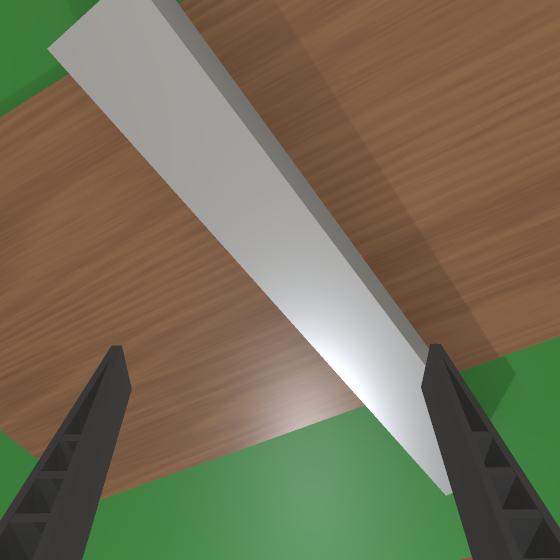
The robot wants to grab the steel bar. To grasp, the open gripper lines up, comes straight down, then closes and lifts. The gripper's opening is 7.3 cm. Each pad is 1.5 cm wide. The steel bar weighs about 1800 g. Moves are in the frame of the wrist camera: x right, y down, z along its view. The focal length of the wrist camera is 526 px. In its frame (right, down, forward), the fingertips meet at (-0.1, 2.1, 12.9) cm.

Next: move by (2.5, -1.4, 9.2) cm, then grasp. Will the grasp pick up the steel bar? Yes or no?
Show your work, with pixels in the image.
Open fingertips: (249, 296) and (423, 295)
Their height above the table: 1.1 cm
Way in: clear.
The fingers overlap it by 1.6 cm from their tips.
They meet a corner or a slope.
That's too steep for friction to hold.
Answer: No

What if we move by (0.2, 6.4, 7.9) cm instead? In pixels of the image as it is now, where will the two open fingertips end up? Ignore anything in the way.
(189, 495) and (374, 494)

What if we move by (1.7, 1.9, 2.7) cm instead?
(209, 417) and (456, 416)

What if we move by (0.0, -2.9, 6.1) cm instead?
(176, 258) and (378, 257)
